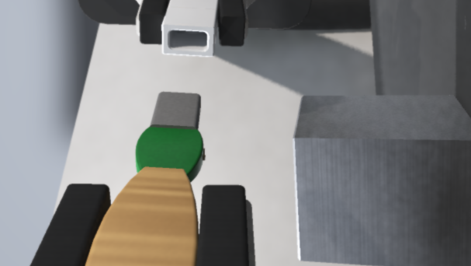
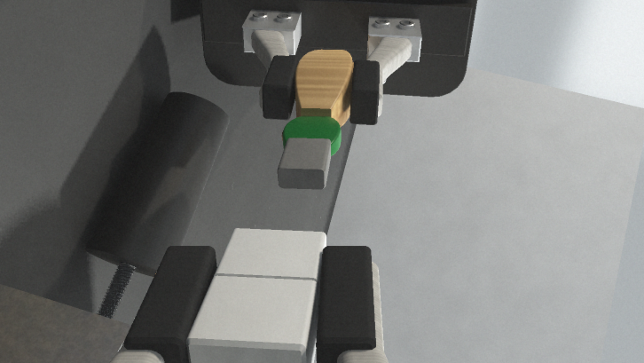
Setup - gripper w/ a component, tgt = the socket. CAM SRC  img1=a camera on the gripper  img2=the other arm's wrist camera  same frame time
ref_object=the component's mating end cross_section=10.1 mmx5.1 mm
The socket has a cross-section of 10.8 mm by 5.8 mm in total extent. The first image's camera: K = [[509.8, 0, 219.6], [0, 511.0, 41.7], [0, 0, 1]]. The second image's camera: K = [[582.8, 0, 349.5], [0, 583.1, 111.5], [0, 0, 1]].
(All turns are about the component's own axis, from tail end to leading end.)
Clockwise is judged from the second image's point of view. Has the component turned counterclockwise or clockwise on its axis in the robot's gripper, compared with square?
Counterclockwise

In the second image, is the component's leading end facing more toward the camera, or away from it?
Toward

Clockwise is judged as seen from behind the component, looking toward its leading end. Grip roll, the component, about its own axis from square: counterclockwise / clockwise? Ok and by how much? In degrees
3° clockwise

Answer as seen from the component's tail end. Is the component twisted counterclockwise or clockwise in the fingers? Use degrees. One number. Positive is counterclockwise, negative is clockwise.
-3
